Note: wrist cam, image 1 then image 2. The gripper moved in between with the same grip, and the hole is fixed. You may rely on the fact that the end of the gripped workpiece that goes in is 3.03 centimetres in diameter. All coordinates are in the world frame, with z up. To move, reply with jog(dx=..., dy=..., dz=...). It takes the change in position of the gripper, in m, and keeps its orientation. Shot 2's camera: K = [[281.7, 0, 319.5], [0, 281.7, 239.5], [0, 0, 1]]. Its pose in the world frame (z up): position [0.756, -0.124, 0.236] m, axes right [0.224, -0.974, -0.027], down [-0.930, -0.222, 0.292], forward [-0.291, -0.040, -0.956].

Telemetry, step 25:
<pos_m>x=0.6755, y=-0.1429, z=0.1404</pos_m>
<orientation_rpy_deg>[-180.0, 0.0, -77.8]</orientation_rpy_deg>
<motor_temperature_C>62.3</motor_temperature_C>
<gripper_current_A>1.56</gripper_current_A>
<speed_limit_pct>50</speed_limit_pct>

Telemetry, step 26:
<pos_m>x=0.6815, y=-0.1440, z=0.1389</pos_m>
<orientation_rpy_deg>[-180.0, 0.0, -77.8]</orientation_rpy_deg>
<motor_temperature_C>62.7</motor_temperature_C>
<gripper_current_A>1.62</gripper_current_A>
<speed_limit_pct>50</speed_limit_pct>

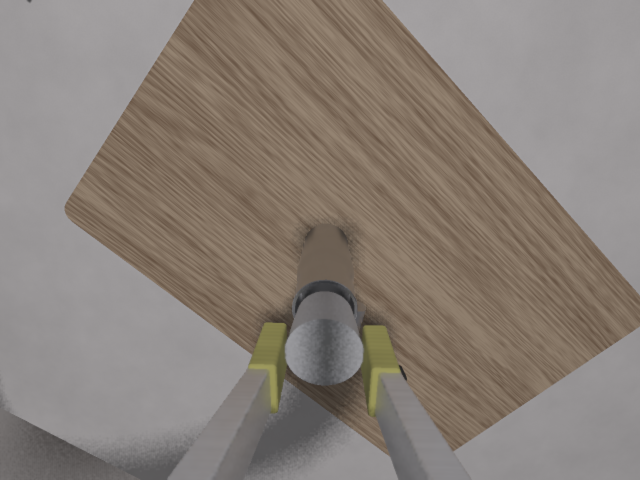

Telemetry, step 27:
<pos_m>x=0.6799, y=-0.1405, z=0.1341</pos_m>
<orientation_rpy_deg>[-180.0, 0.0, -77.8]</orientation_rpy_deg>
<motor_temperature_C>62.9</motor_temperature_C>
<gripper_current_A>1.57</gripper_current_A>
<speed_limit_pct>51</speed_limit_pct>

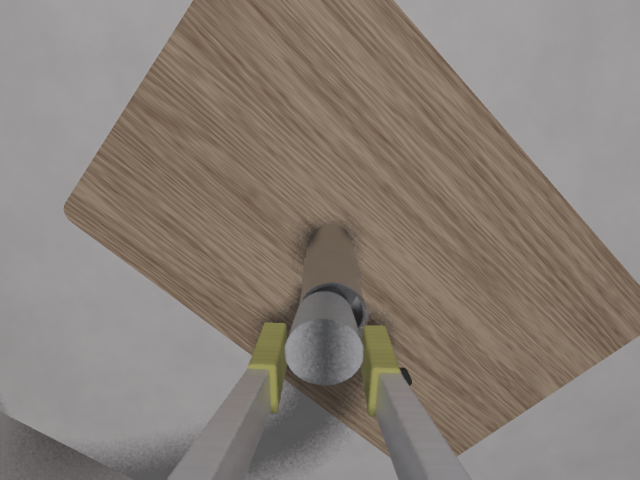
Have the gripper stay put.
jog(dx=0.0000, dy=0.0000, dz=0.0000)
